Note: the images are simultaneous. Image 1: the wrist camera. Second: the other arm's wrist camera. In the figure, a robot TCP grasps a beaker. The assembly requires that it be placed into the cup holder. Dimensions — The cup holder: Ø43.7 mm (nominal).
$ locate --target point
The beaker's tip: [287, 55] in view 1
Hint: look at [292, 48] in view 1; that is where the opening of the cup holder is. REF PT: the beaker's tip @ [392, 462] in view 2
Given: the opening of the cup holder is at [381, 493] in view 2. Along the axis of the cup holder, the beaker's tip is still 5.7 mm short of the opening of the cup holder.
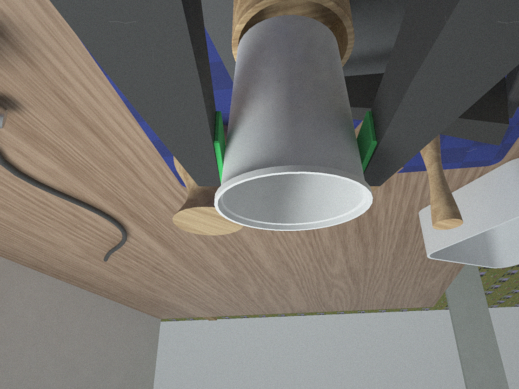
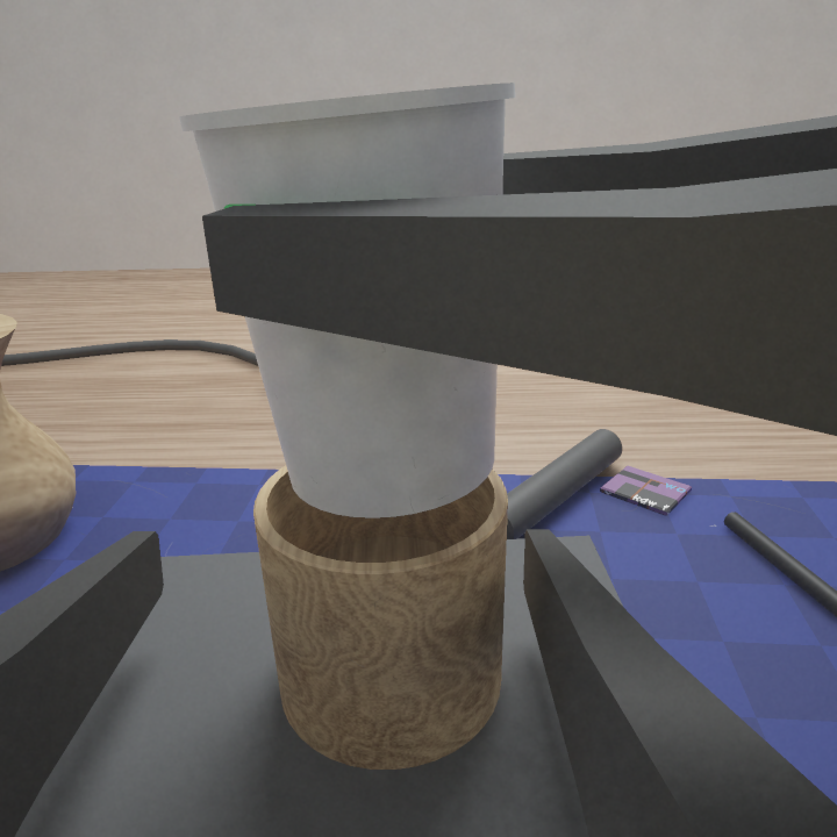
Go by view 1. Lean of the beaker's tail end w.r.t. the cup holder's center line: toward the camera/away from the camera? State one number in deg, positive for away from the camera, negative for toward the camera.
+3.9
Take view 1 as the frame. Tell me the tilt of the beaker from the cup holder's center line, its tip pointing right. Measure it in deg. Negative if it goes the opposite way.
+0.4
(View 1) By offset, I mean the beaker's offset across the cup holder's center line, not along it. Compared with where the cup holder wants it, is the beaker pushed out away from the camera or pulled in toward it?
Pulled in
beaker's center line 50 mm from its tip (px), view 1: [291, 169]
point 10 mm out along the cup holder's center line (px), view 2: [378, 447]
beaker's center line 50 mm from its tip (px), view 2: [359, 190]
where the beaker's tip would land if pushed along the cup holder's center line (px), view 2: [393, 487]
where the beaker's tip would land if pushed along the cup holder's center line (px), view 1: [286, 44]
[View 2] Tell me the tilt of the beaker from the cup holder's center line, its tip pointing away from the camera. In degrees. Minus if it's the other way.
-1.2
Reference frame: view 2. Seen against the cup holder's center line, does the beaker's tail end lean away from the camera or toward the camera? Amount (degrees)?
away, 1.2 degrees
